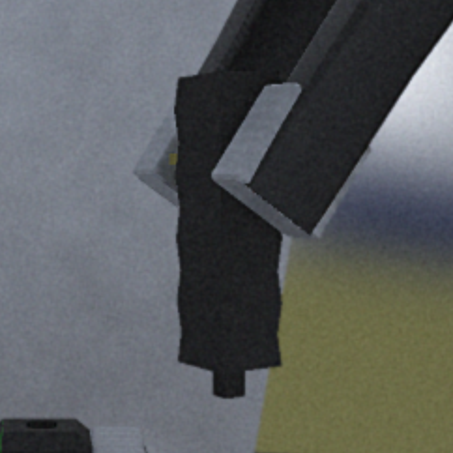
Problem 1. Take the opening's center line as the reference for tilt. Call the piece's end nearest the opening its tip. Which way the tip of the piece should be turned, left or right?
It should be turned to the left.

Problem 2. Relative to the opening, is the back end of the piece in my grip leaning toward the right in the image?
No

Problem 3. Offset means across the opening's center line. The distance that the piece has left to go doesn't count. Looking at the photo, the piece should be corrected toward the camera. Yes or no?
Yes

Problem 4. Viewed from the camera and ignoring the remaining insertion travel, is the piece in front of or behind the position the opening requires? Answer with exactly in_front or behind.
behind

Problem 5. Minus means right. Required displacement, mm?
28.7 mm

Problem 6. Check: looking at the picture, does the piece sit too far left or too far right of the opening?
Too far right

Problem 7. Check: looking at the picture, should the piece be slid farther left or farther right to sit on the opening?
Farther left
